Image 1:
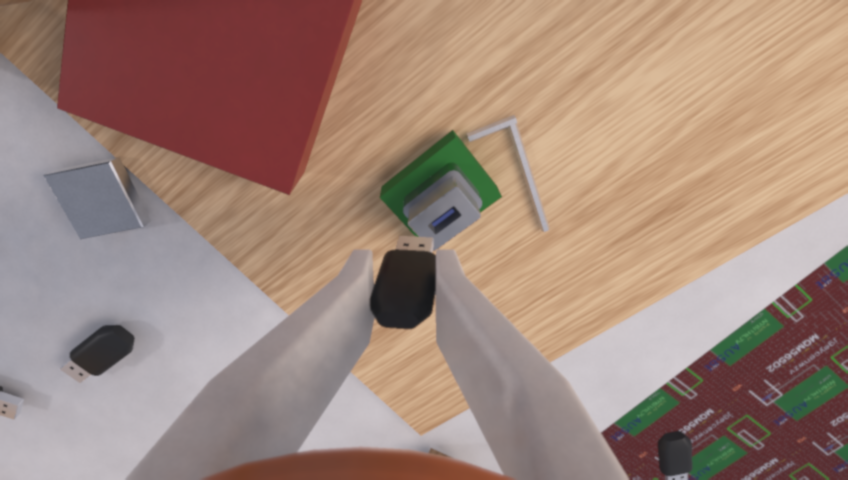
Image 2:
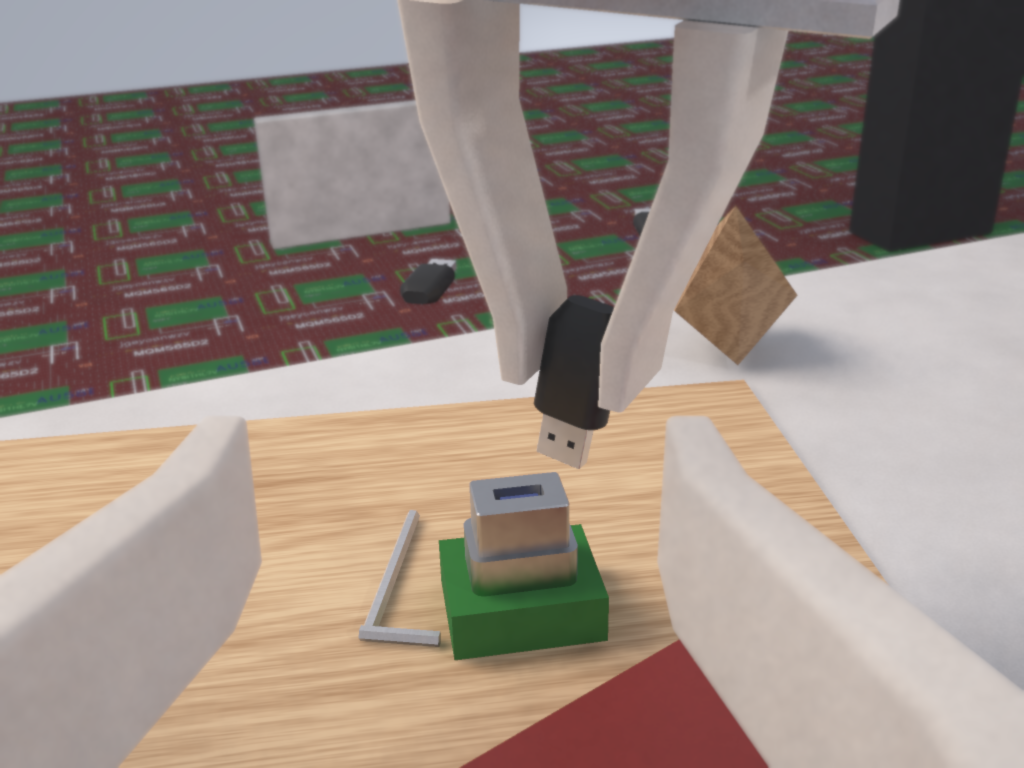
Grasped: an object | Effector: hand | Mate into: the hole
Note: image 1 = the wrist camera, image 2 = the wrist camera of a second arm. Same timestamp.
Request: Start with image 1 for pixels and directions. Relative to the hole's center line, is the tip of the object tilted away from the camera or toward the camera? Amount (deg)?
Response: Toward, 5°

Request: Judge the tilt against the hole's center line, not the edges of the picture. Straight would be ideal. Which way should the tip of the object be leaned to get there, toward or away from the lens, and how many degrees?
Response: Away from the lens, 5°

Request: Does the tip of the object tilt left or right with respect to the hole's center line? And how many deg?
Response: Right, 8°

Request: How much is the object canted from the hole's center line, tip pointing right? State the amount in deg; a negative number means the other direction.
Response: 8

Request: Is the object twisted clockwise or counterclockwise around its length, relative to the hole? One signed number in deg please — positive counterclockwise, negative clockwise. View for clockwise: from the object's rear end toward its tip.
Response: -39

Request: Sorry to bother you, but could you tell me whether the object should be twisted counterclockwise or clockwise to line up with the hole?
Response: Counterclockwise

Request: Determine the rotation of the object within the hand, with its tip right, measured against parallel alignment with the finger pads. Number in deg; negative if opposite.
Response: 6

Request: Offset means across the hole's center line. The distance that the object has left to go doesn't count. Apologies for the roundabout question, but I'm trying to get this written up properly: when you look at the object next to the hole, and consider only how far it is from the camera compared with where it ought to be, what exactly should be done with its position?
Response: Move it closer to the camera

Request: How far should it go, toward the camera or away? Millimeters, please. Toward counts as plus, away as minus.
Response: +2 mm
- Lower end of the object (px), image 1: (416, 241)
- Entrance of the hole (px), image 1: (444, 220)
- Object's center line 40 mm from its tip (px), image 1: (397, 318)
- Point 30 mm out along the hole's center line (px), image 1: (450, 259)
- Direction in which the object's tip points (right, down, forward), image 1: [0.11, -0.52, 0.84]
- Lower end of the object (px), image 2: (561, 457)
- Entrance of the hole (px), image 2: (518, 492)
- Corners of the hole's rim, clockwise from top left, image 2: (492, 489), (541, 484), (545, 495), (495, 500)
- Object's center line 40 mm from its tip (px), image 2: (591, 307)
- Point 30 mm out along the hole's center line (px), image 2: (516, 386)
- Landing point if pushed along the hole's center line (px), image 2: (561, 497)
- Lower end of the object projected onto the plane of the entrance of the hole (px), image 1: (416, 227)
